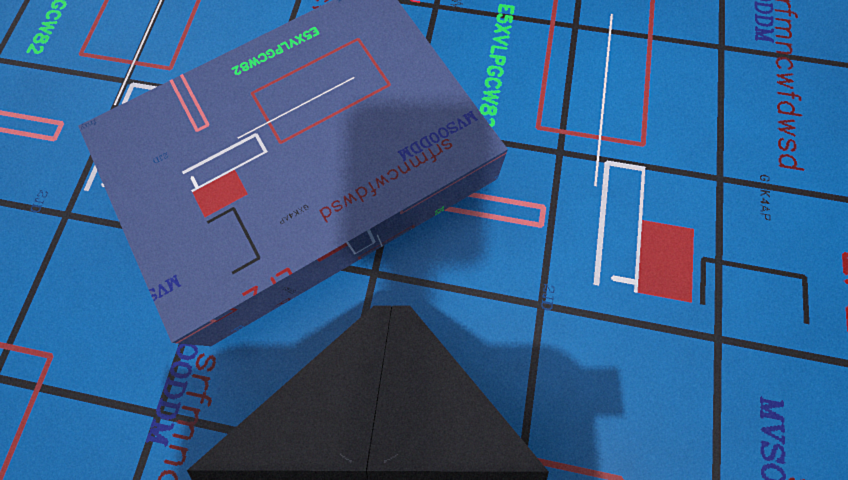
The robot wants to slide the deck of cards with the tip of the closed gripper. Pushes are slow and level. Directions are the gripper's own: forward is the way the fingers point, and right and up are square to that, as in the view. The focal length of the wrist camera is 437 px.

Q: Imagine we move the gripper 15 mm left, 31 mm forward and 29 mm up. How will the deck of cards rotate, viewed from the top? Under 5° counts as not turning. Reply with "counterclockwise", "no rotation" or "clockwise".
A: counterclockwise
